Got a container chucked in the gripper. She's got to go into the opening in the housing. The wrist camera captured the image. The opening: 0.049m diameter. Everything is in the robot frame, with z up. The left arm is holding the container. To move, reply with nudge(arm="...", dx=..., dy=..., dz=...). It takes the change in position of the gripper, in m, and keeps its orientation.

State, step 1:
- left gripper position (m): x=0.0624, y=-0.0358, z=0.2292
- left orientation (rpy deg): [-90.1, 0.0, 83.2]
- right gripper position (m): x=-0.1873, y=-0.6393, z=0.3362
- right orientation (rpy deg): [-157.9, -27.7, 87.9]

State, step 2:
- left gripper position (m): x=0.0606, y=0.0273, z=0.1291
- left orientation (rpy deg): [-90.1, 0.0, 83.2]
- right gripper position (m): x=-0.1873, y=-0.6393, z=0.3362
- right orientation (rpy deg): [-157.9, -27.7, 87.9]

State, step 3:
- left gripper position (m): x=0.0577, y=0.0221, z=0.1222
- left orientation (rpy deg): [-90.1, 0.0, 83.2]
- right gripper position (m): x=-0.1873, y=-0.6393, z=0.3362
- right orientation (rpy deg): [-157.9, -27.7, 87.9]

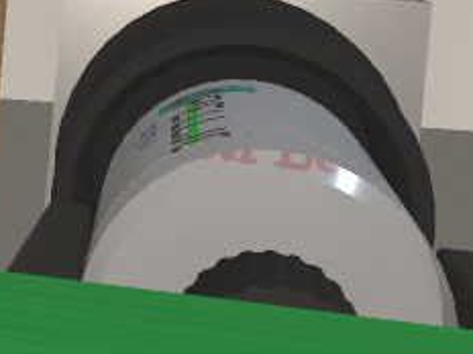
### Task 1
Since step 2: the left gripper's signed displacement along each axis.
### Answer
x=-0.0029, y=-0.0052, z=-0.0069
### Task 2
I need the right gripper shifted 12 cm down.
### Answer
nudge(arm="right", dx=0.0000, dy=0.0000, dz=-0.1200)
